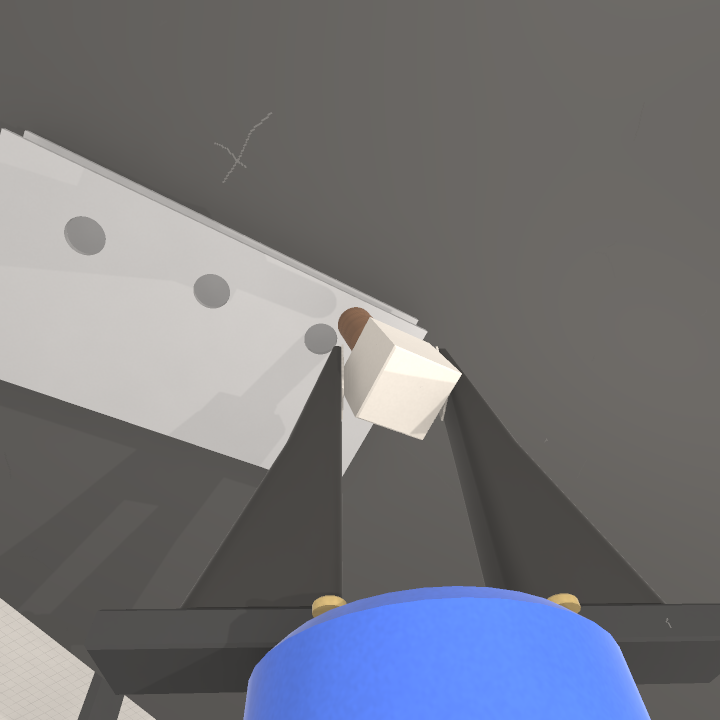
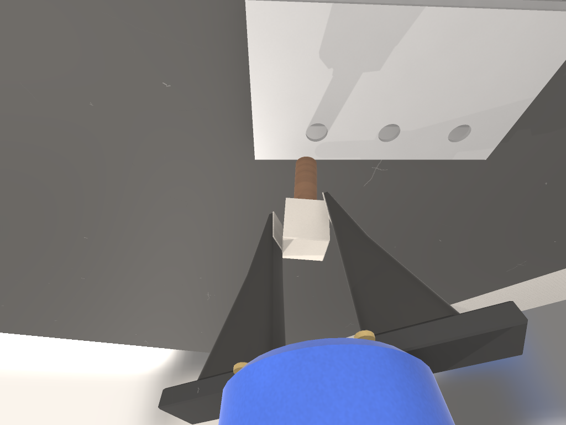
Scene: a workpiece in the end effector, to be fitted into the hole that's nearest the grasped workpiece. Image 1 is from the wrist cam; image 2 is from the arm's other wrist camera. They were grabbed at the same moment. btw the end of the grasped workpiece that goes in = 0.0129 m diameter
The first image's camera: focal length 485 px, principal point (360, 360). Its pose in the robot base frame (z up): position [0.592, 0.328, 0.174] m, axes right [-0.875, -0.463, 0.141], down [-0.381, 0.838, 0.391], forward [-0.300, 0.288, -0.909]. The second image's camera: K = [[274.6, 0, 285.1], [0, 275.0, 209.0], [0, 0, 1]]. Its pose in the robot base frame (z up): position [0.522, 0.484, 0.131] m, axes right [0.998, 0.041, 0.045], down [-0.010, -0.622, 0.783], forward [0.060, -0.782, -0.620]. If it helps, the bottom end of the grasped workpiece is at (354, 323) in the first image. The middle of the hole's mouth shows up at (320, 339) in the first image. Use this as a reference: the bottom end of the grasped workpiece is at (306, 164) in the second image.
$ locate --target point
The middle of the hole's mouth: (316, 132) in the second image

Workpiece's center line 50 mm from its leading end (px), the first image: (398, 381)
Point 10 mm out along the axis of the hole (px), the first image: (322, 348)
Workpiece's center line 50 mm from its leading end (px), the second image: (304, 234)
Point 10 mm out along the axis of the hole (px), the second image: (318, 143)
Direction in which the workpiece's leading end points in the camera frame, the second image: [0.06, -0.81, 0.58]
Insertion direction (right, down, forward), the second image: [-0.04, -0.78, 0.62]
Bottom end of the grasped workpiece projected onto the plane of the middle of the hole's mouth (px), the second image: (304, 151)
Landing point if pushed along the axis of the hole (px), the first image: (350, 314)
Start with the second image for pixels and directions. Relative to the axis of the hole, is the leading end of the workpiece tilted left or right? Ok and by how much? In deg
Right, 6.5 deg
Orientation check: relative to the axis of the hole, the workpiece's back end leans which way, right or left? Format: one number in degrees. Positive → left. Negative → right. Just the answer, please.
6.5
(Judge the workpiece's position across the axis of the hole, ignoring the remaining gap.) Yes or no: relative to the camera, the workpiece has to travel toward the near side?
Yes
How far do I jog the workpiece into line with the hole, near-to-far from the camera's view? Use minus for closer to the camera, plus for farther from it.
-12.6 mm
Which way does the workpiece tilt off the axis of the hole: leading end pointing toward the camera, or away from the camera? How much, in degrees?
Toward, 1.3 deg
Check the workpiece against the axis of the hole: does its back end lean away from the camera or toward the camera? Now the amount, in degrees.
Away, 1.3 deg
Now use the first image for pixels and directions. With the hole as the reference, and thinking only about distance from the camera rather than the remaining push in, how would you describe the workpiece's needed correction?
Further from the camera
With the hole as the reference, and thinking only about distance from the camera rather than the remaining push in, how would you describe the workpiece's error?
Closer to the camera than the target
